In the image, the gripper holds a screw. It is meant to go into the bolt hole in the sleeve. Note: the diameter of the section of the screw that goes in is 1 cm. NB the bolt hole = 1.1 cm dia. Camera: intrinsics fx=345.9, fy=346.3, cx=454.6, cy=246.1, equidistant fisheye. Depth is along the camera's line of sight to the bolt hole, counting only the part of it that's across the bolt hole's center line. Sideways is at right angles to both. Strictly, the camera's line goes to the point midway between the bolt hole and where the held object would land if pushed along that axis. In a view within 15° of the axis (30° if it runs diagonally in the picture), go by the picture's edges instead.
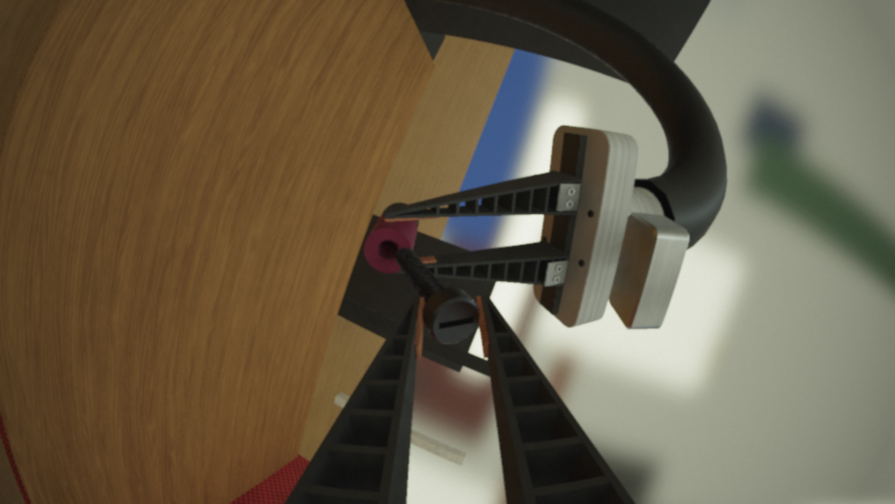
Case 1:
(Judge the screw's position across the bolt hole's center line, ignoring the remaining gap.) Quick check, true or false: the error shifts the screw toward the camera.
True

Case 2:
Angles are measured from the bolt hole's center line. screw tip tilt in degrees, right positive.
-21.1

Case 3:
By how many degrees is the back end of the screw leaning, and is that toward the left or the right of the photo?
21.1°, toward the right.

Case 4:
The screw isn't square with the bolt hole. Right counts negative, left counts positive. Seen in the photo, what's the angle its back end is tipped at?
-21.1°

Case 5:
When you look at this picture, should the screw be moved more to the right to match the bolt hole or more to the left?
left
